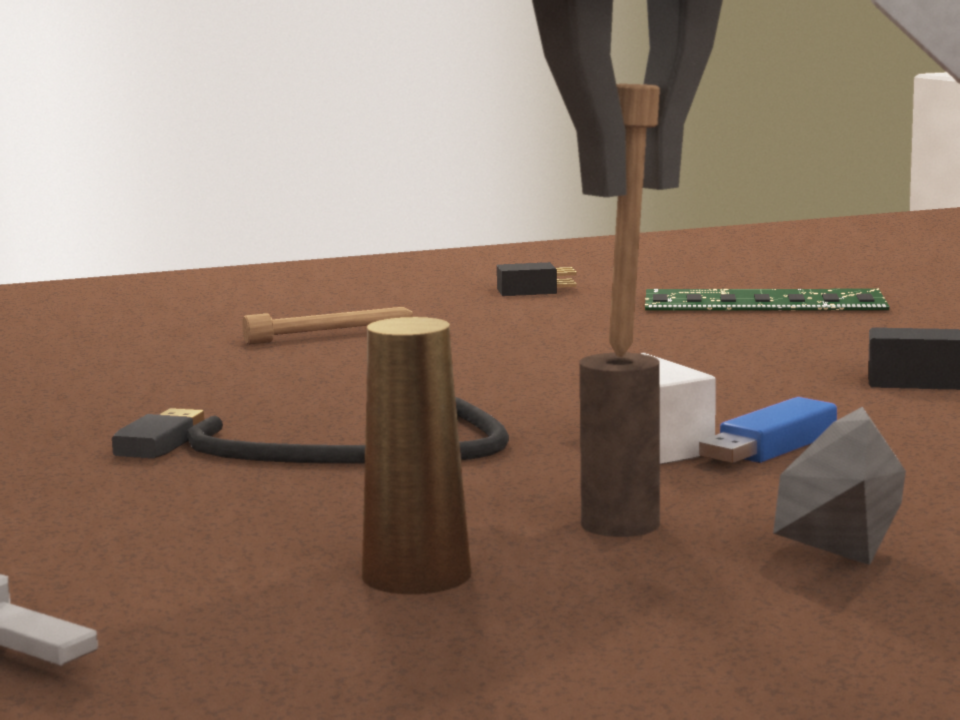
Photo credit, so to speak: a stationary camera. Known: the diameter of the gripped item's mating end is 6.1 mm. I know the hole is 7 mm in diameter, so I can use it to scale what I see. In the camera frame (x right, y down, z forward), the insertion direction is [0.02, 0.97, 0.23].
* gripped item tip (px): (619, 356)
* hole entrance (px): (619, 361)
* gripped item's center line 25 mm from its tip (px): (625, 258)
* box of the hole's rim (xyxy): [605, 358, 633, 364]
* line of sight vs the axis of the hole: 77 degrees
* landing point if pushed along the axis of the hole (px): (619, 361)
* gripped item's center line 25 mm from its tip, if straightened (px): (619, 258)
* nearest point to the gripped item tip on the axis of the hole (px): (619, 356)
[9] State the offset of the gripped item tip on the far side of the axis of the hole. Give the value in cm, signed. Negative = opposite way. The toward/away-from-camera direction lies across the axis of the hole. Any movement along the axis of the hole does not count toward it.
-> 0.0
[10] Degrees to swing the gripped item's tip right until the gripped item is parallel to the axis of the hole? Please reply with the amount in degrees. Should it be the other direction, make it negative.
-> +4
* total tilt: 4 degrees
